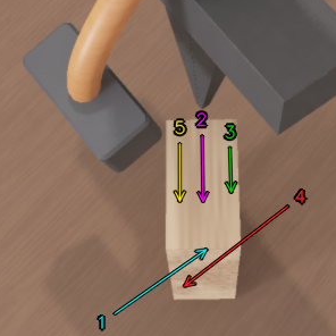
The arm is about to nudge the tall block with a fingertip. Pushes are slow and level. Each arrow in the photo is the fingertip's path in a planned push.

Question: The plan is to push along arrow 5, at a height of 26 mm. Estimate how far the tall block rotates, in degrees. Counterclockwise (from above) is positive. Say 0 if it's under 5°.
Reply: 15
